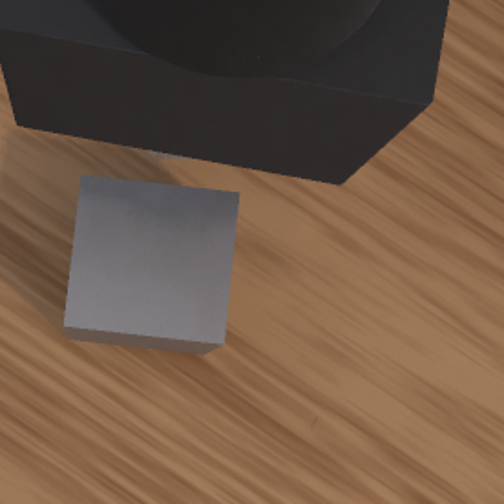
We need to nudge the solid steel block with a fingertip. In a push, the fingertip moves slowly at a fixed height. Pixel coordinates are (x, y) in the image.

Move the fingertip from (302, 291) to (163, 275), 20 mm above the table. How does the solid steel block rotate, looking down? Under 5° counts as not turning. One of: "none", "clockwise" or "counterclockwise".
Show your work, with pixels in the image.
In the image, it goes mostly left.
The center of mass is at (147, 271).
The push's line passes through the center of mass.
Pushing left, through the center of mass, slides it with almost no turn.
Answer: none
